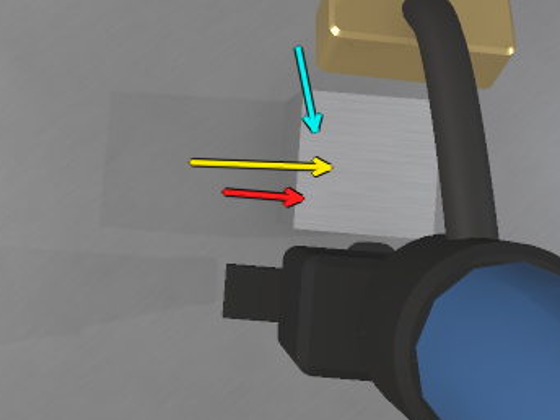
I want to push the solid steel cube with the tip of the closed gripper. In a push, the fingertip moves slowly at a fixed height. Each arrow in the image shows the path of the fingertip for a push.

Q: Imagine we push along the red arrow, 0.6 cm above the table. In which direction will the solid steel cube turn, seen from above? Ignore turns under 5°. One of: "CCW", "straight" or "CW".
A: CCW
